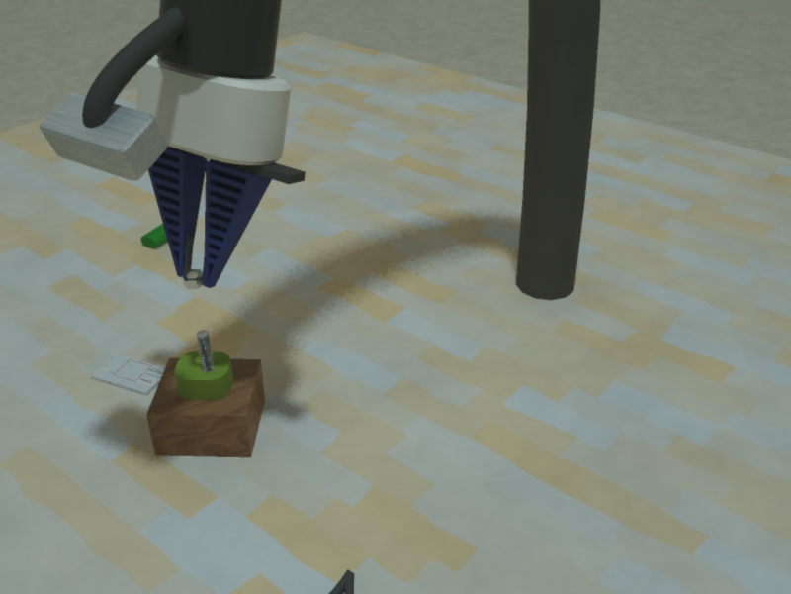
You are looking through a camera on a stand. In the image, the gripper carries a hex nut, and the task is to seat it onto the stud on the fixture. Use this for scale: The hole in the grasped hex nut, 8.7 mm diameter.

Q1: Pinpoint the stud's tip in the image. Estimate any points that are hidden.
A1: [202, 332]
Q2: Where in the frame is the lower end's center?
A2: [194, 283]
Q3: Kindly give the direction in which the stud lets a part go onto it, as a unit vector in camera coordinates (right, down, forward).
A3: [0.00, 0.83, 0.55]
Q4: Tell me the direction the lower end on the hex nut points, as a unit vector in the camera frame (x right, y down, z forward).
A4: [0.06, 0.80, 0.60]
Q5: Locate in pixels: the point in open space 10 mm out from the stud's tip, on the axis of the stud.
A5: [200, 320]
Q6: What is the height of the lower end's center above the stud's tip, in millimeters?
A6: 40 mm
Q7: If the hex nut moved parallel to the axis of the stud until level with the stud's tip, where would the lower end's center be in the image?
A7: [202, 332]
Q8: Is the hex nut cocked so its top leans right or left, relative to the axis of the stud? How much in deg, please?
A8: Left, 4 degrees
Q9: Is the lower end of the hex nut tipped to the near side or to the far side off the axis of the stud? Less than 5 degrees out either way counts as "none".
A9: none
